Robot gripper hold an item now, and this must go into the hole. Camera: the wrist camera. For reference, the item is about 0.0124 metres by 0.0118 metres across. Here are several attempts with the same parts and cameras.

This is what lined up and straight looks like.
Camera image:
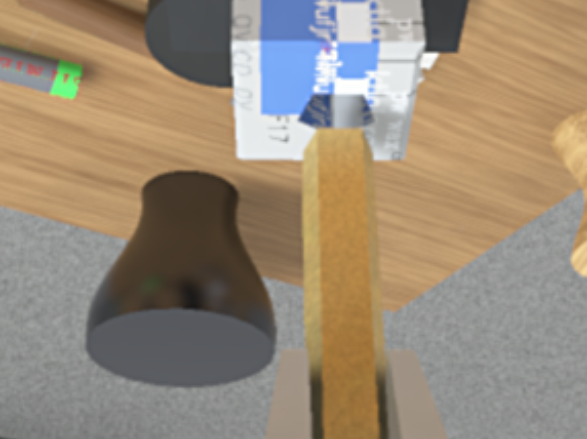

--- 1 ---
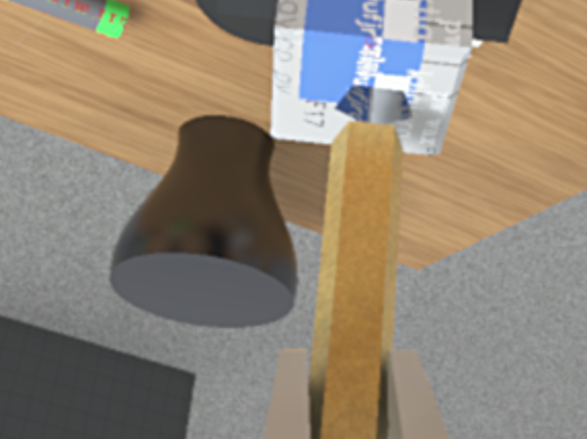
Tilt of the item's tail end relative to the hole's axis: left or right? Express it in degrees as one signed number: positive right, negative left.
0
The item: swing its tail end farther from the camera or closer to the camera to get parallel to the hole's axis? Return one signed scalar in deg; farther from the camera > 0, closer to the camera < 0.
0

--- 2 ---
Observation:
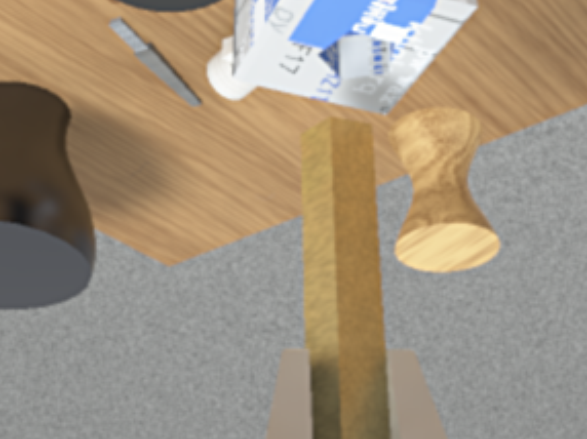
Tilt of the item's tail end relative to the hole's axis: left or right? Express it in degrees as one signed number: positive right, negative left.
0
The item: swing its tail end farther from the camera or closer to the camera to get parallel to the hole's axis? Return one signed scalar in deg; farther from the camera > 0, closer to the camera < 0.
-4

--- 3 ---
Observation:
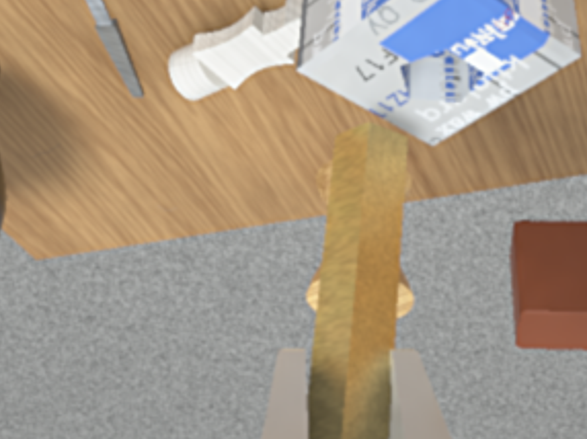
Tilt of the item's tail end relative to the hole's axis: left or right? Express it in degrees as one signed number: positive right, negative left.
-3
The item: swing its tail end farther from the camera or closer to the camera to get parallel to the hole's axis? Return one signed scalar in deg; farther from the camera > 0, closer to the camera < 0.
-3

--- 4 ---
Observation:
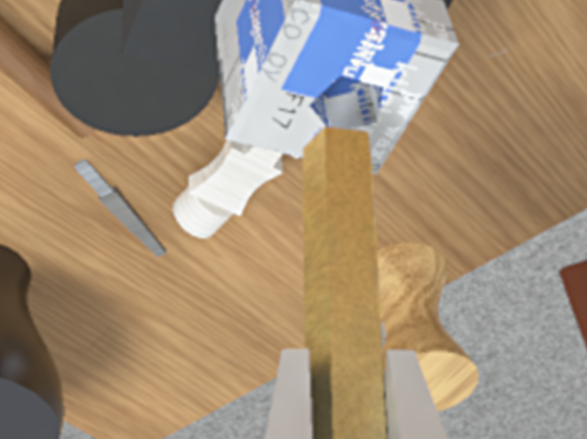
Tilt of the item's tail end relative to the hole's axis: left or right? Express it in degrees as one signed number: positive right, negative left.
-8
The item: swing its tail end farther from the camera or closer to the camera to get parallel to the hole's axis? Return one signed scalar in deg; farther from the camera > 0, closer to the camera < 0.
-11

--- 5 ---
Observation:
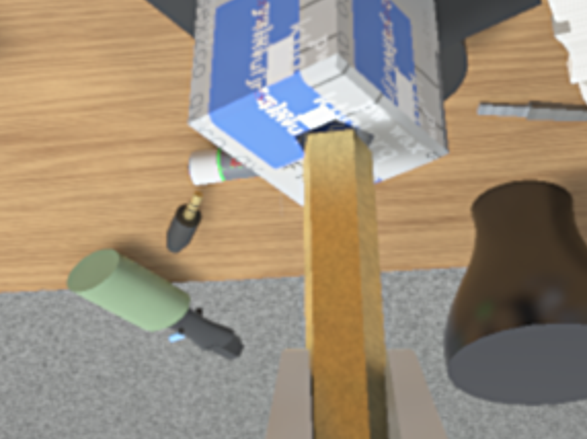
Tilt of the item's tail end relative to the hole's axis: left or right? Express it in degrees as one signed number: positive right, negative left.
+1
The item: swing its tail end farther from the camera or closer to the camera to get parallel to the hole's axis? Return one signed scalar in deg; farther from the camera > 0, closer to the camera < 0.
+1

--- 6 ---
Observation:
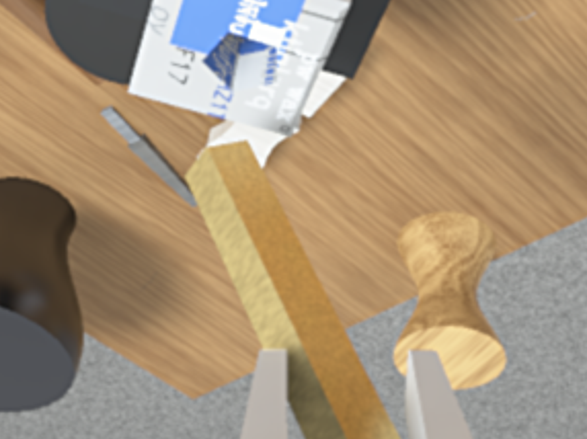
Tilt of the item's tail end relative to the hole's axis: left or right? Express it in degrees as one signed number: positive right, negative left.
+30
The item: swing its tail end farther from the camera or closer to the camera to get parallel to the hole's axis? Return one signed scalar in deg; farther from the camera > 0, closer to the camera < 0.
-5

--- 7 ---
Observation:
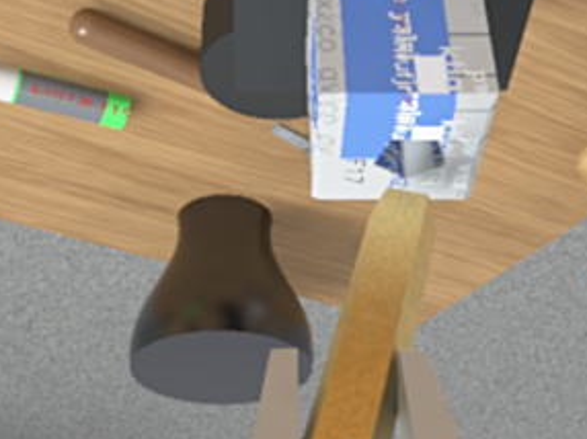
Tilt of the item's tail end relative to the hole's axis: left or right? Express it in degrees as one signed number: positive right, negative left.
-12
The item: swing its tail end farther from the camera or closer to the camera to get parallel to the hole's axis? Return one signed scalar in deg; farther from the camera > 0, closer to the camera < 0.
+25
